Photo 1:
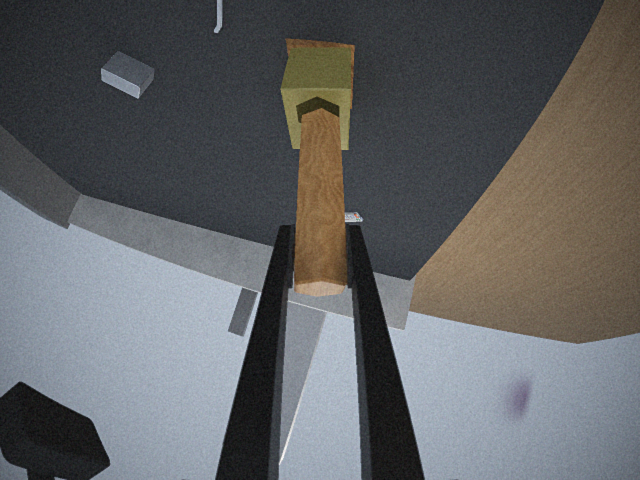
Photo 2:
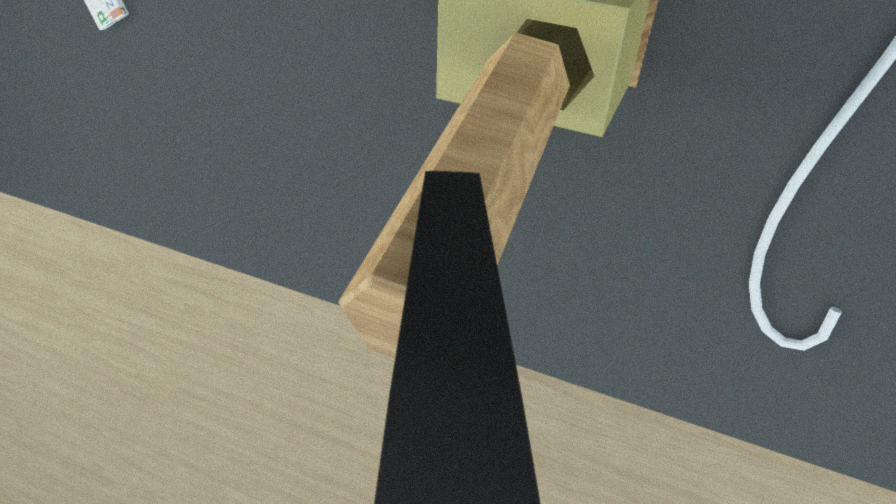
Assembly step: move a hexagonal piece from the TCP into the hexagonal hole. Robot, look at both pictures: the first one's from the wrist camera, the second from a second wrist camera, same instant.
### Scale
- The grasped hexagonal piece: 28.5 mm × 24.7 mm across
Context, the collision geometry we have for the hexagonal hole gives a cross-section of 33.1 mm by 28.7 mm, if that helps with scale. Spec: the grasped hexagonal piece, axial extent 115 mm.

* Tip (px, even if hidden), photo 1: (319, 122)
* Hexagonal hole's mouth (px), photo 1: (318, 114)
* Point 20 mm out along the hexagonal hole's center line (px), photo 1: (316, 136)
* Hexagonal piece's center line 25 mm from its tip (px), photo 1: (319, 149)
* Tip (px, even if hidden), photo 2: (528, 71)
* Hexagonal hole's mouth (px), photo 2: (545, 66)
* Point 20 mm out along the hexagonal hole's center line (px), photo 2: (526, 90)
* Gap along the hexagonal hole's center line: 4.2 mm
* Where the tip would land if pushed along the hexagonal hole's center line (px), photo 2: (532, 66)
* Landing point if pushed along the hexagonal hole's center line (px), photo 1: (320, 118)
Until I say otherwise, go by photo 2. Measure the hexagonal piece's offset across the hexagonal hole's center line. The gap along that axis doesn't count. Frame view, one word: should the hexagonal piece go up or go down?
up
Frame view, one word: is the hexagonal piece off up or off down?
down
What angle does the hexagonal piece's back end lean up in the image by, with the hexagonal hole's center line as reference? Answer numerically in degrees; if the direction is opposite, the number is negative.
-4
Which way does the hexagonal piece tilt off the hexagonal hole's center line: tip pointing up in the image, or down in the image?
Up
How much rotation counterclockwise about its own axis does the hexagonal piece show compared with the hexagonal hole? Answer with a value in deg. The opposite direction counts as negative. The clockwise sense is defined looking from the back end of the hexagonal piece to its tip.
-7
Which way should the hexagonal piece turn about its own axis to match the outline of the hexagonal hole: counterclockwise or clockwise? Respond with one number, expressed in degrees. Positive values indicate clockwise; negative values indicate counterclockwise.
-7
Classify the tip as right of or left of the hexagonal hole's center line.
Left
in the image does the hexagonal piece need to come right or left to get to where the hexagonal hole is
right
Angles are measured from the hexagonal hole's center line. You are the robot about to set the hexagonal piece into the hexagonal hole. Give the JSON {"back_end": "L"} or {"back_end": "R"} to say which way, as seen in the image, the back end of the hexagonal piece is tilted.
{"back_end": "R"}
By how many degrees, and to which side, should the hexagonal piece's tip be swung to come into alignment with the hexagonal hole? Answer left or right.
5 degrees, right
